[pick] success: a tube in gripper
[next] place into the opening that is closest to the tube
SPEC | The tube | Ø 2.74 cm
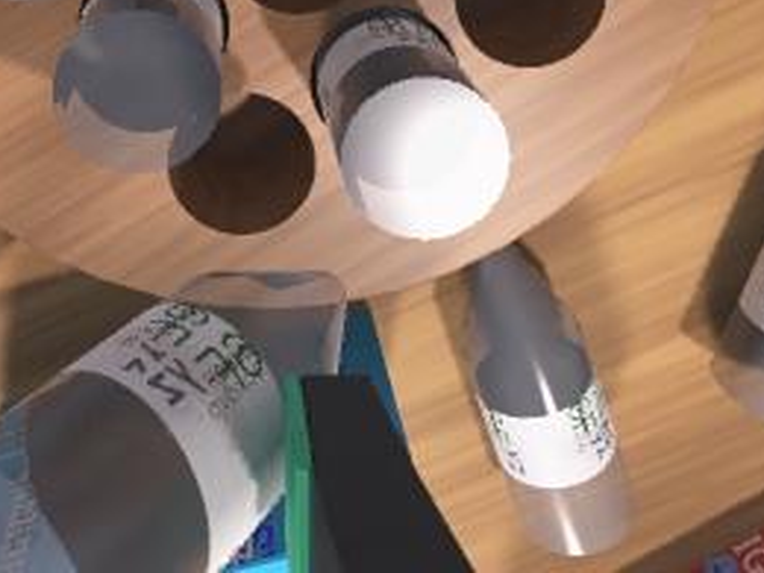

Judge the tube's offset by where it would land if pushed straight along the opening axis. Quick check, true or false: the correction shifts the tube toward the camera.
True
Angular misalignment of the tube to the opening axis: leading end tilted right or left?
right
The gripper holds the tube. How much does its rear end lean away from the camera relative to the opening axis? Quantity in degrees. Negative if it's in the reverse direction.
-7
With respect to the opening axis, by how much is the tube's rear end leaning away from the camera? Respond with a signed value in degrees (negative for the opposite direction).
-7
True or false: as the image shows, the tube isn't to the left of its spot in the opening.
True
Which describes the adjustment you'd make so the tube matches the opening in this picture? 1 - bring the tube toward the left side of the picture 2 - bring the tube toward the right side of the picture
1
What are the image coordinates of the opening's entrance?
[241, 164]
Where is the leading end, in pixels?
[327, 292]
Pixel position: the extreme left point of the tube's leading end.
[309, 289]
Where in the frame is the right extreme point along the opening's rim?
[315, 155]
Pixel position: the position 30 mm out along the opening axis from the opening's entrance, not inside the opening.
[245, 237]
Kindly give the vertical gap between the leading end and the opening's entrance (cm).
4.39
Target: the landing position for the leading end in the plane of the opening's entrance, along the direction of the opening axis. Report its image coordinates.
[303, 173]
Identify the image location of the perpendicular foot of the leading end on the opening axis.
[247, 281]
